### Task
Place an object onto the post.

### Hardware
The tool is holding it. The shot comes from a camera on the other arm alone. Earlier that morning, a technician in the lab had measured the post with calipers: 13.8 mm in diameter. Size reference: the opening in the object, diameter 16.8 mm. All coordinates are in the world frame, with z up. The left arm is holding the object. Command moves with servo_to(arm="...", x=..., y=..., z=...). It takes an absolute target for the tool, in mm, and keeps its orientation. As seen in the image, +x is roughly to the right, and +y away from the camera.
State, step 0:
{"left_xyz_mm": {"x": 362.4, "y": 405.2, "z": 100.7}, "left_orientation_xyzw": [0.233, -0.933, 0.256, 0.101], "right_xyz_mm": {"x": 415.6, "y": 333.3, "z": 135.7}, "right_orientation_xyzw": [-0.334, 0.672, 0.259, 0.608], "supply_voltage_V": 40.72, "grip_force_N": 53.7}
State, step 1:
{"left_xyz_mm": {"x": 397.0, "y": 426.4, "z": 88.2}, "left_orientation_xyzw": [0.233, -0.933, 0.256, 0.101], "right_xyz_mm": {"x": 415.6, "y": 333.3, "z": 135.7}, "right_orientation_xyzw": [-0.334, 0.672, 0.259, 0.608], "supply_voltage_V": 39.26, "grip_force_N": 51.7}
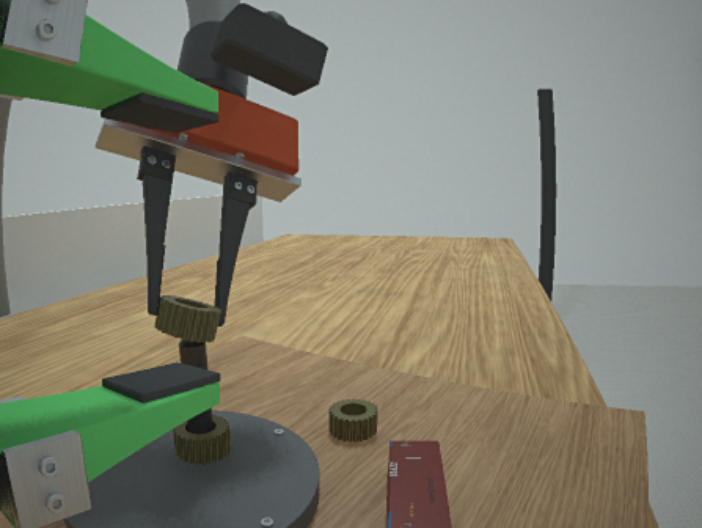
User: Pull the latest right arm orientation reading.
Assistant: [-0.334, 0.672, 0.259, 0.608]

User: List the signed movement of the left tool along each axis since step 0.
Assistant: {"x": 34.6, "y": 21.2, "z": -12.5}

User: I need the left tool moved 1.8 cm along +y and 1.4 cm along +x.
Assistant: servo_to(arm="left", x=411.0, y=444.4, z=88.2)
